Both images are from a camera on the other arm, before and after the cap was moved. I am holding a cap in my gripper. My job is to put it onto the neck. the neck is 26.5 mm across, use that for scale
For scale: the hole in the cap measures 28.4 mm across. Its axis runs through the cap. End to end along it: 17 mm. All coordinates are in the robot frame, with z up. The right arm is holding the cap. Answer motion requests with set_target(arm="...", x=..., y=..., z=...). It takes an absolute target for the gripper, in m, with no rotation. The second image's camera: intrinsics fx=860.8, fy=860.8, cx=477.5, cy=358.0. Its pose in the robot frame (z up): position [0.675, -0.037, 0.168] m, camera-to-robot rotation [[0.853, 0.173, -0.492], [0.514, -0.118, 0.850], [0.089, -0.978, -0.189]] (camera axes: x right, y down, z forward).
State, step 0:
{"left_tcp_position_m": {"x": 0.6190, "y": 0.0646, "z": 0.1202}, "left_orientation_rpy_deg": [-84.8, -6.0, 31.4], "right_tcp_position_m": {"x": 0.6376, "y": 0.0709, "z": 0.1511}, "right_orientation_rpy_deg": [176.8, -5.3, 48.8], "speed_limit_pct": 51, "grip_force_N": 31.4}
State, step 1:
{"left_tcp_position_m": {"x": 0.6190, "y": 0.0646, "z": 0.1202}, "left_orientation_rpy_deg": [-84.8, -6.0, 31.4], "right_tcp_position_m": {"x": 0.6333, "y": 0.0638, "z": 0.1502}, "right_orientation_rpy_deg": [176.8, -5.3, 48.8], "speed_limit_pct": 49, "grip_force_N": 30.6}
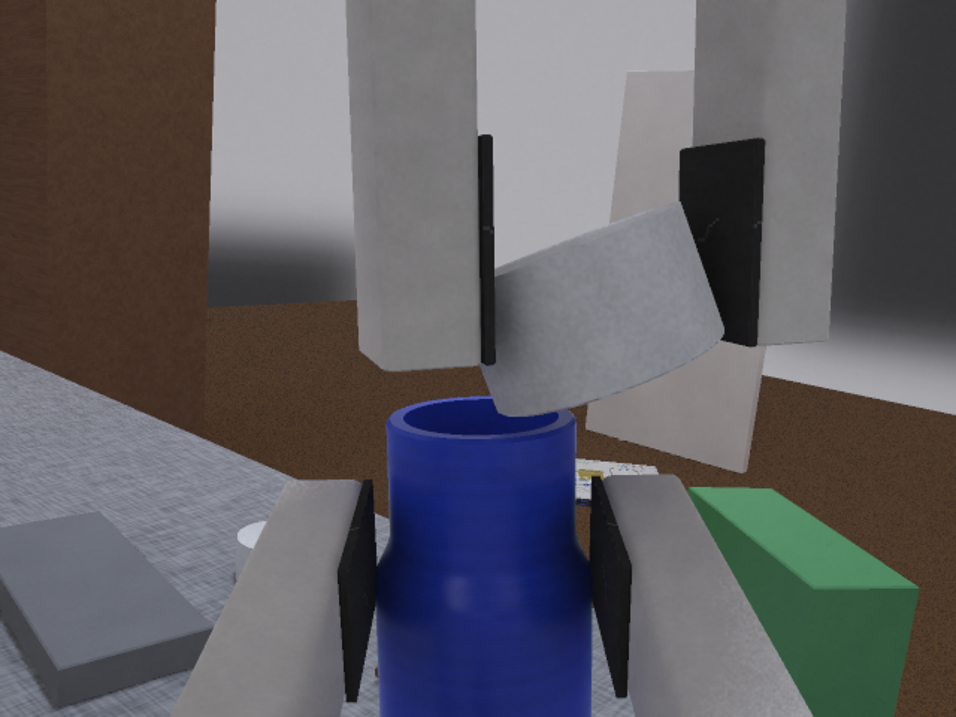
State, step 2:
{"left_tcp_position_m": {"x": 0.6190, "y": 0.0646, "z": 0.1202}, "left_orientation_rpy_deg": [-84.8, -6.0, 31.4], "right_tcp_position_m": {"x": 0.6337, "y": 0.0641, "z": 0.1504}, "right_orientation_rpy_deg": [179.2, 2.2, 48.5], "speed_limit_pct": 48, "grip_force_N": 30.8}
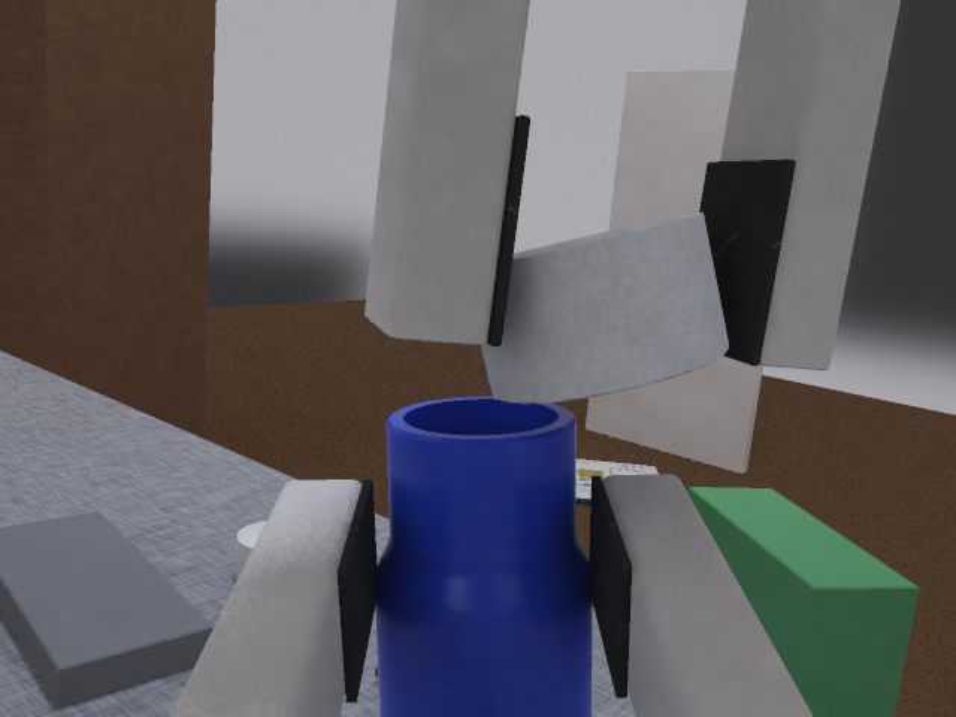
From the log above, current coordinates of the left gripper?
{"x": 0.6190, "y": 0.0646, "z": 0.1202}

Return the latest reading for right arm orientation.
[179.2, 2.2, 48.5]

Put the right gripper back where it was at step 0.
set_target(arm="right", x=0.6376, y=0.0709, z=0.1511)
